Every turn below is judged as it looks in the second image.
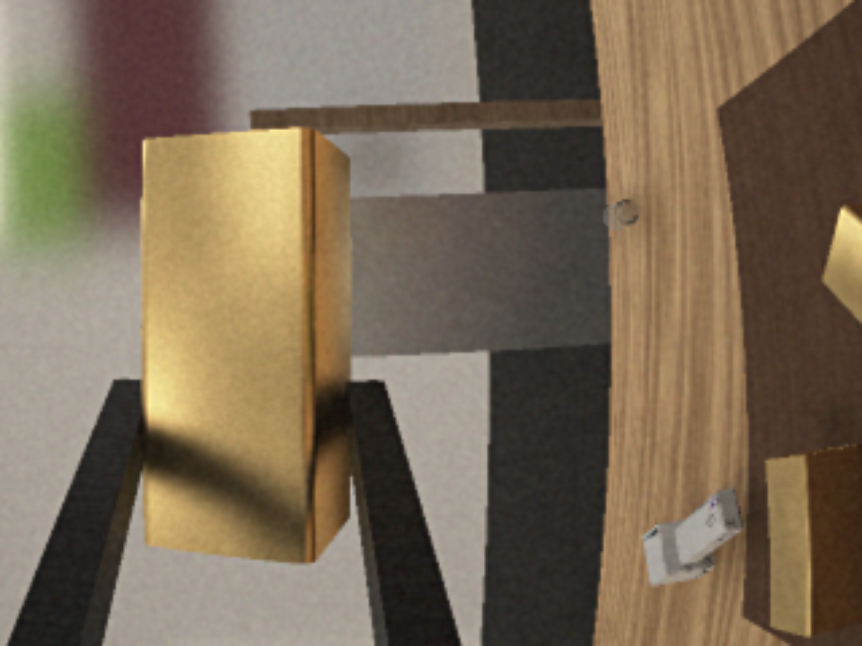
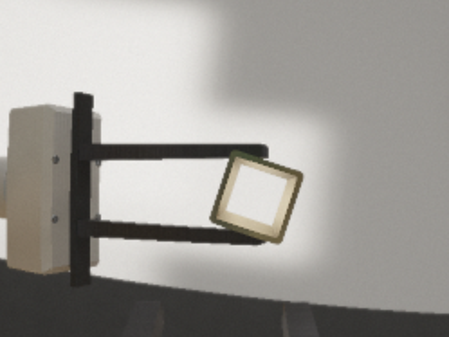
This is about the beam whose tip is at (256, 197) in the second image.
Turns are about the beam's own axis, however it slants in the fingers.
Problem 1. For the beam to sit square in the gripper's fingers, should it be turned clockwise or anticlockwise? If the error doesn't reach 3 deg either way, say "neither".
anticlockwise

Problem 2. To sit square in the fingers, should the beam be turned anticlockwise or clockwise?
anticlockwise
